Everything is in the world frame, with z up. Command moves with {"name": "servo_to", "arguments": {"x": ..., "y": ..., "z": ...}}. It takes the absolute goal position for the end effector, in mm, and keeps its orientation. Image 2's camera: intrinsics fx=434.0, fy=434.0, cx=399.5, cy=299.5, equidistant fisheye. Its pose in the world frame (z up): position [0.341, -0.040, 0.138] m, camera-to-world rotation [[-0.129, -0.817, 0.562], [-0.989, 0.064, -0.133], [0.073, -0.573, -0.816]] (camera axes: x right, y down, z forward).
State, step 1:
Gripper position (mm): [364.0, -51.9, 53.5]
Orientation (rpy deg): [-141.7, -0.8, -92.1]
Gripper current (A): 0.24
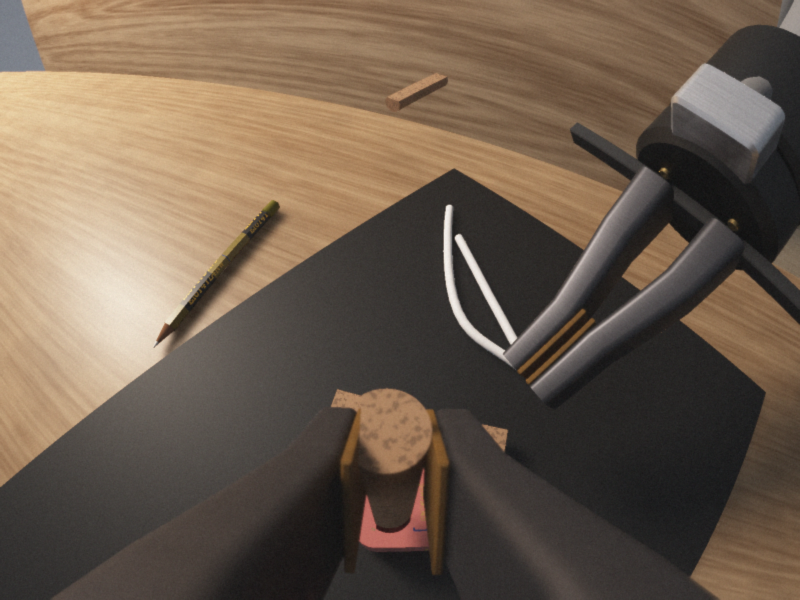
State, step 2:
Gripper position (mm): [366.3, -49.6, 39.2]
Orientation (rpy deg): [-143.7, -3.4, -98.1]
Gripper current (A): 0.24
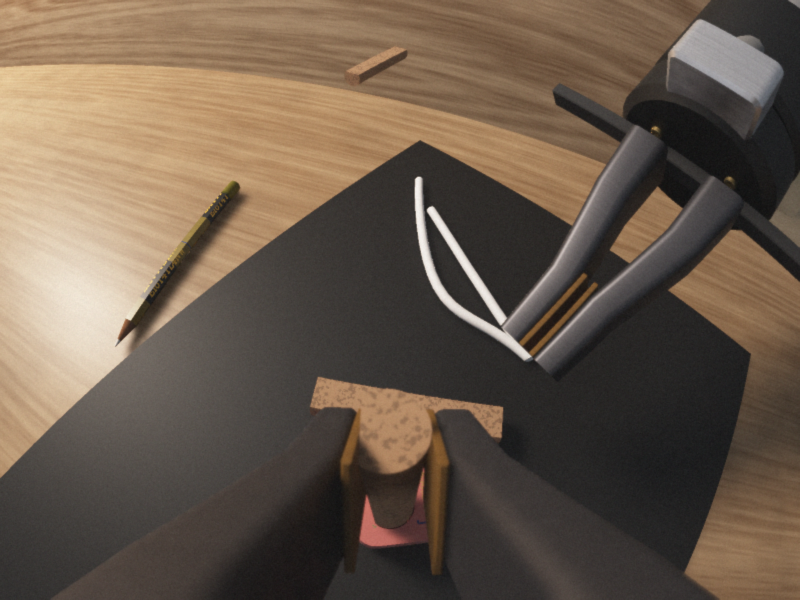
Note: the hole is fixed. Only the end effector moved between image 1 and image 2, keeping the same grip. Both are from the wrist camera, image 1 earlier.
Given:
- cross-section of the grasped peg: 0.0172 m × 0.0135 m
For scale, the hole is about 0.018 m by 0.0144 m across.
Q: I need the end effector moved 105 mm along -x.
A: {"name": "servo_to", "arguments": {"x": 261.3, "y": -49.6, "z": 39.2}}
